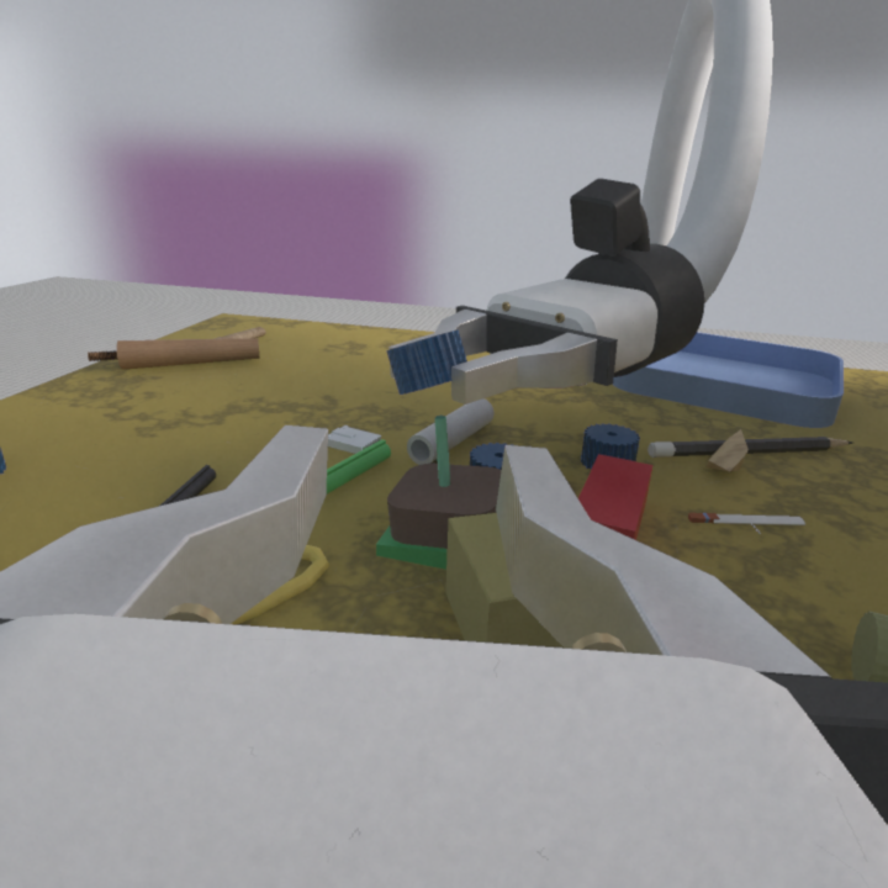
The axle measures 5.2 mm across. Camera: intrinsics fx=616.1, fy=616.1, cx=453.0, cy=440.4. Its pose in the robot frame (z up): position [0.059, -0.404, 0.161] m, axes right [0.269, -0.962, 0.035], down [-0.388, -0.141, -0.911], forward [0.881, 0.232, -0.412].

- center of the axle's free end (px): (440, 417)
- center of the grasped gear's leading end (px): (435, 384)
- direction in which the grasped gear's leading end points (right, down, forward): [0.28, 0.95, 0.14]
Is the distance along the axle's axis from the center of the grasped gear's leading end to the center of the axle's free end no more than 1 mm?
no
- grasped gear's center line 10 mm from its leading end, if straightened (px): (433, 361)
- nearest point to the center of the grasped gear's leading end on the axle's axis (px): (438, 384)
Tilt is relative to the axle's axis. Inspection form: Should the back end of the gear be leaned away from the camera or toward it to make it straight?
The back end should be leaned 15° toward the camera.
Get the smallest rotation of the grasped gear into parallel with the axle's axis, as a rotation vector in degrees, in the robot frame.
[17, -10, 1]
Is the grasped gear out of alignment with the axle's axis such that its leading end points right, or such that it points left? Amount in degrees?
13 degrees right
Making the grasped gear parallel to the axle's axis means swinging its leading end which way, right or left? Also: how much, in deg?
13 degrees left
